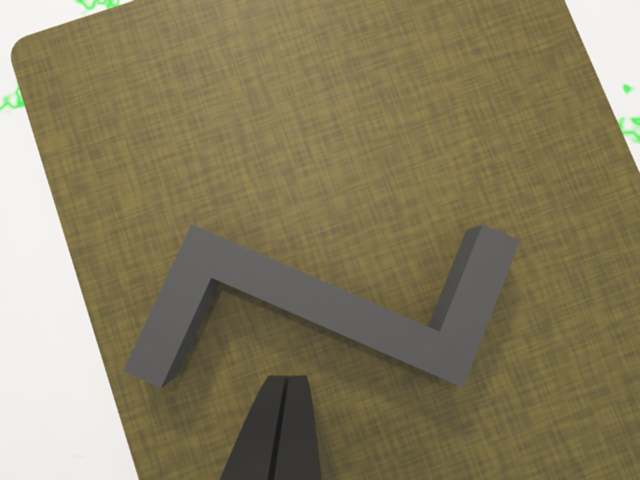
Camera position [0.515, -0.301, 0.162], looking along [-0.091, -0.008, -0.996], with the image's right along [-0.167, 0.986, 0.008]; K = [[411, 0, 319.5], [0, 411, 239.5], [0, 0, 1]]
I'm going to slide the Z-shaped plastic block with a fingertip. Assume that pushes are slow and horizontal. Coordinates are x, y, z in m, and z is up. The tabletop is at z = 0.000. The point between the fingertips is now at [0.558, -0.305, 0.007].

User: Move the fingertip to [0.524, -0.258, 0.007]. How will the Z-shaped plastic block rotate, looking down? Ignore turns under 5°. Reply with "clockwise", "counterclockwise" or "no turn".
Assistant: counterclockwise
